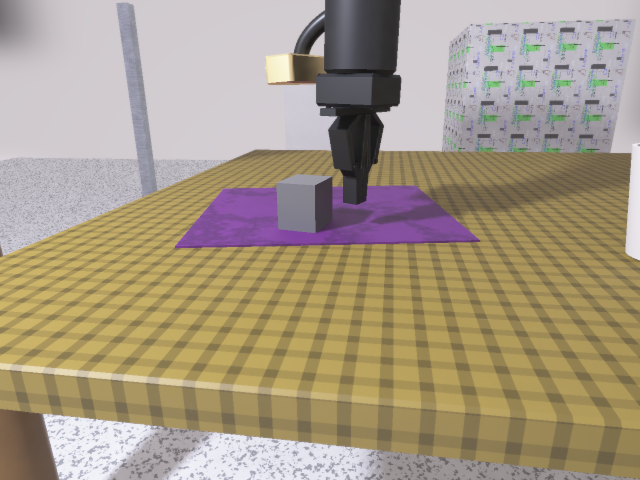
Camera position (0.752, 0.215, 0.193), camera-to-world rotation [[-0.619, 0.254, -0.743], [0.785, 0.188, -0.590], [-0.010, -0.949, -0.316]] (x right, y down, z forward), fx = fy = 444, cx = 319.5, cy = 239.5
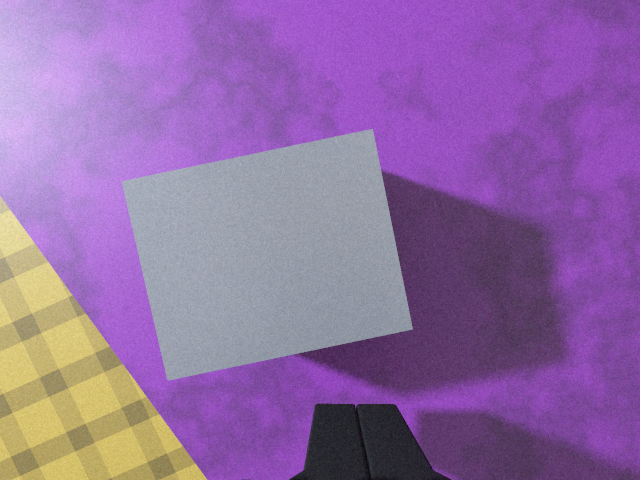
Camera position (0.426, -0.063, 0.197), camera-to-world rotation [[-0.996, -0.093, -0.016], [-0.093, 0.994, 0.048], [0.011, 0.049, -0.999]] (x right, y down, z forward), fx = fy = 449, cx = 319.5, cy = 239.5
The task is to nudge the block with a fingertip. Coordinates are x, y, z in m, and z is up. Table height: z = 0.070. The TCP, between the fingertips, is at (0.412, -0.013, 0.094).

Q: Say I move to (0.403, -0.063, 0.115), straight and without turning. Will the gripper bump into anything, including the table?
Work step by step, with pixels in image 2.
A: Path of the gripper's tip: (355, 434) to (441, 226)
Height above the table: 0.024 m to 0.045 m
After 0.022 m, a finger hits the block at (342, 328).
Answer: Yes.
